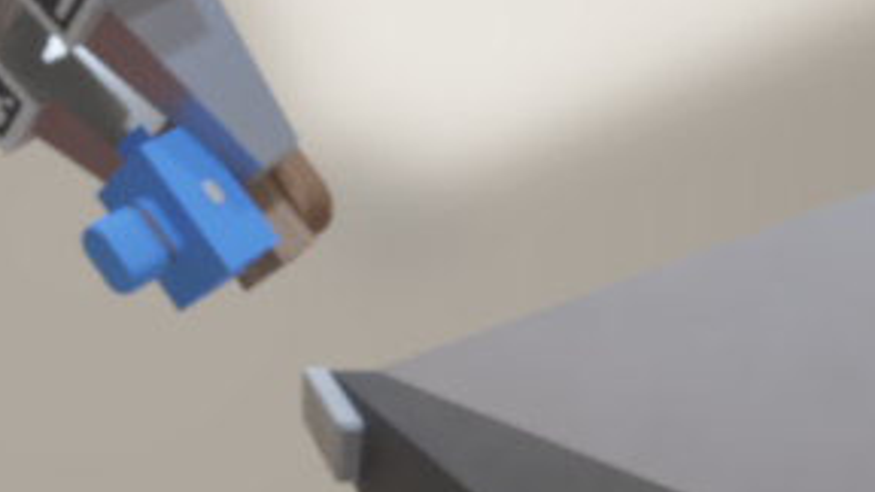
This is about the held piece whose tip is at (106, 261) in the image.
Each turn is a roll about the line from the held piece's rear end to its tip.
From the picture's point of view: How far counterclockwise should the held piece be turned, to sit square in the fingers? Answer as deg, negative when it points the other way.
+5

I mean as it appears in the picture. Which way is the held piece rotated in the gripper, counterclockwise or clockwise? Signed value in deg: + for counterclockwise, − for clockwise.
-5
